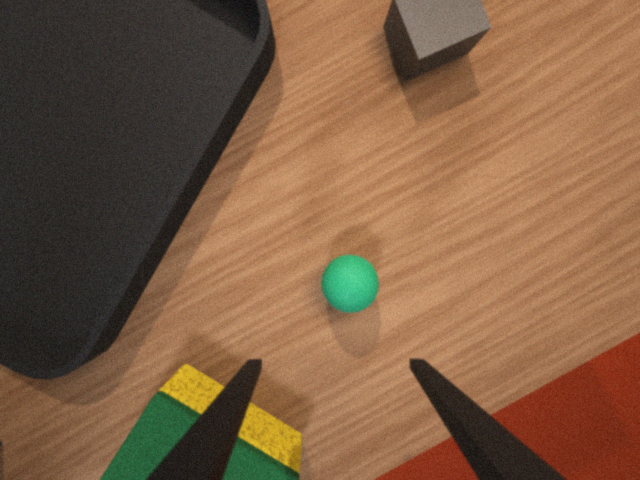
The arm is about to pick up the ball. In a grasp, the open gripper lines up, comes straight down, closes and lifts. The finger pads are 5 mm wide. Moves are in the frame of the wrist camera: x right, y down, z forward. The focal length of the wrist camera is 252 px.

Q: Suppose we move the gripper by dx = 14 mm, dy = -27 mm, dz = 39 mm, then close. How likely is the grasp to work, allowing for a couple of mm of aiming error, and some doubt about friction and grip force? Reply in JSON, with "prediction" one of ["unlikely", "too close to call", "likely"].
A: {"prediction": "unlikely"}

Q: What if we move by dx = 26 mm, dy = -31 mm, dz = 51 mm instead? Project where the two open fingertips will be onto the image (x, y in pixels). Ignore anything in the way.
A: (318, 279) and (421, 279)

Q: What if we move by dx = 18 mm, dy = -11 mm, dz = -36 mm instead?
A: (292, 383) and (501, 382)

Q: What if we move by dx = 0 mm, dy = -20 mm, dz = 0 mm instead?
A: (262, 320) and (409, 320)

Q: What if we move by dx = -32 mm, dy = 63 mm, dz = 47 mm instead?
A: (229, 423) and (335, 422)

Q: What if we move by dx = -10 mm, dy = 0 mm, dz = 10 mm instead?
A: (247, 354) and (384, 353)

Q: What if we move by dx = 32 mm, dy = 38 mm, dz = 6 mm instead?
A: (329, 435) and (469, 434)

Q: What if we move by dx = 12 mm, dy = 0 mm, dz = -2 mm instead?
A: (286, 365) and (435, 364)

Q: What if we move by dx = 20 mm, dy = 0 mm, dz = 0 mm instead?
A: (304, 364) and (451, 364)
